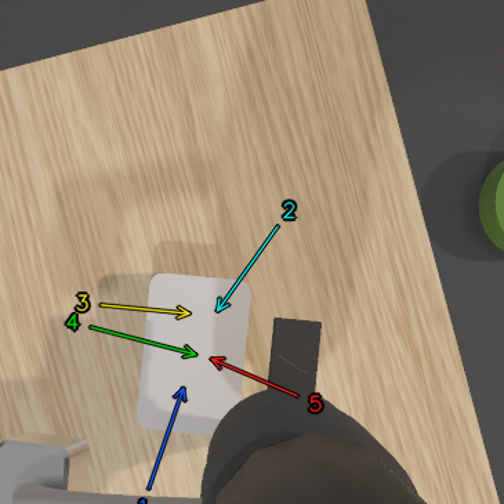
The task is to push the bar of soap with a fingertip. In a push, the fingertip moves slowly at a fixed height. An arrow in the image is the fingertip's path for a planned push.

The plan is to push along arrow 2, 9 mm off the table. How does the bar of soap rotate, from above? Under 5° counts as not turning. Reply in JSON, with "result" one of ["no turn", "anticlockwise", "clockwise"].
{"result": "no turn"}
